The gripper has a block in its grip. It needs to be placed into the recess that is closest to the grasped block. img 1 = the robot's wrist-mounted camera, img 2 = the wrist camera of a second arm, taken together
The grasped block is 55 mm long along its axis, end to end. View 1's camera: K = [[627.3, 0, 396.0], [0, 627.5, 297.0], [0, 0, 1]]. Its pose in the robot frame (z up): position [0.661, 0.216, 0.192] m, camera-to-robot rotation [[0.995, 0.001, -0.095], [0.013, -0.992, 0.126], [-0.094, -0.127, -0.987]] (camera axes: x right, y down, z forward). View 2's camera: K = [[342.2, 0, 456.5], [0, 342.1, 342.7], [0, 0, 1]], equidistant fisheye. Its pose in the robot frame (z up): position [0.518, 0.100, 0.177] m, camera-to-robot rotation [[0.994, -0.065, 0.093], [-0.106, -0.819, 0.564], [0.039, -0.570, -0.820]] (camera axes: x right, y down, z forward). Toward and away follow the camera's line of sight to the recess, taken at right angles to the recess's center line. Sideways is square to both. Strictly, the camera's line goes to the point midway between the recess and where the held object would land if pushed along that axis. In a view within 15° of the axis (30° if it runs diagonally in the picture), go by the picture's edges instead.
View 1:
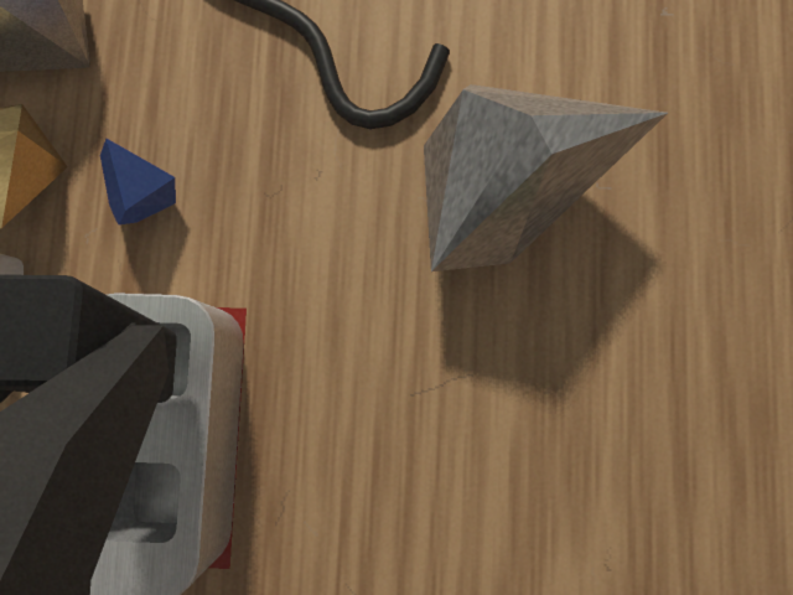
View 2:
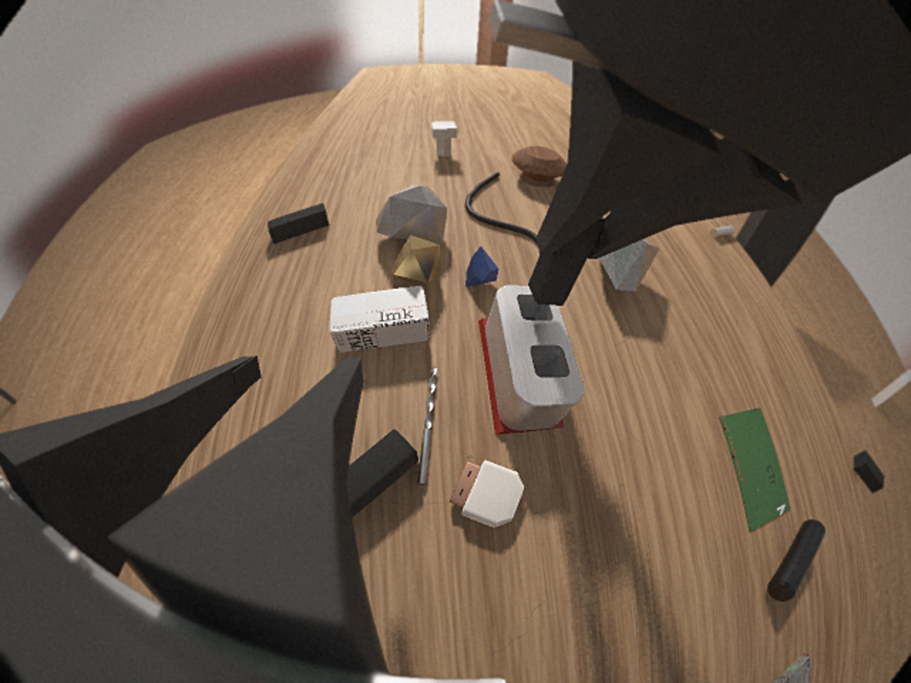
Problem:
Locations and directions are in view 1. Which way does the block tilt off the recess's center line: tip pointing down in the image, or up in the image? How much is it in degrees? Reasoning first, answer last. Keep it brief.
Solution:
Tip at (138, 365)
50 mm back along its center line: (33, 333)
If it were straight, that would be at (13, 360)
The difference has a component of 28.6 px up in the image
At about 6.15 px/mm, that's 28.6 / 6.15 = 4.7 mm
Its tail end leans asin(4.7 / 50) = 5° that way, so its tip points down in the image
=> Down, 5°
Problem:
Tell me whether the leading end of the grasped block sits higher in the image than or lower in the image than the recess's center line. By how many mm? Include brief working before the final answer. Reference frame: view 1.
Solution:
Tip at (138, 365), recess at (151, 359)
Gap along the axis ≈ 12.4 mm
Pushed straight in, it lands at (157, 366)
Its miss has a component of 6.3 px down in the image
Scale that way ≈ 3.85 px/mm
Offset = 6.3 / 3.85 = 1.6 mm
=> Lower, 1.6 mm
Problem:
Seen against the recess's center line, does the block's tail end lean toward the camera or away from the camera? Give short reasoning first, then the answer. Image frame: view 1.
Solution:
Tip at (138, 365)
50 mm back along its center line: (33, 333)
If it were straight, that would be at (13, 360)
The difference has a component of 15.0 px toward the camera
At about 6.08 px/mm, that's 15.0 / 6.08 = 2.5 mm
Its tail end leans asin(2.5 / 50) = 3° that way, so its tip points away from the camera
=> Toward
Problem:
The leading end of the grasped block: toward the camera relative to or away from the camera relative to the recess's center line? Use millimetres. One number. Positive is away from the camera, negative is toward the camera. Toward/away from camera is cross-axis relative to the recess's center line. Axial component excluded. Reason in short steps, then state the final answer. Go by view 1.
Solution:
View 1: tip at (138, 365), recess at (151, 359)
View 2: tip at (545, 294), recess at (535, 307)
Let g be the gap along the axis, d the offset away from view 1's camera, and s the offset downward in view 1
s ≈ 1.6 mm
In view 1 it looks 2.8 mm out along the axis: 0.36 g + 0.93 d - 0.01 s = 2.8
In view 2 it looks 8.6 mm out along the axis: 0.72 g - 0.35 d - 0.6 s = 8.6
Solving: g = 12.4 mm, d = -1.8 mm
=> -1.8
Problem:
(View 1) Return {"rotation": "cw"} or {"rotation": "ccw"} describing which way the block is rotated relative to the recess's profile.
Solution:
{"rotation": "ccw"}
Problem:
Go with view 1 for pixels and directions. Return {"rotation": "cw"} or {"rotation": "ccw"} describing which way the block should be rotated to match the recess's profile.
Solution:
{"rotation": "cw"}
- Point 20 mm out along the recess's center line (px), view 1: (118, 357)
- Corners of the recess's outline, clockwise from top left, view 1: (117, 321), (191, 323), (186, 399), (110, 396)
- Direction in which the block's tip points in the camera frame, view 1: [-0.05, 0.21, 0.98]
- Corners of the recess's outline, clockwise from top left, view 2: (515, 293), (546, 295), (554, 321), (522, 320)
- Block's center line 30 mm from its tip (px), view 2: (565, 250)
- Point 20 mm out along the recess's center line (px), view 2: (546, 282)
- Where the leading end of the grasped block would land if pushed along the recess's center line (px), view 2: (538, 309)
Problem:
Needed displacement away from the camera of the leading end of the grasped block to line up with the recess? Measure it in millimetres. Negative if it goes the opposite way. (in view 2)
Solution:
+0.5
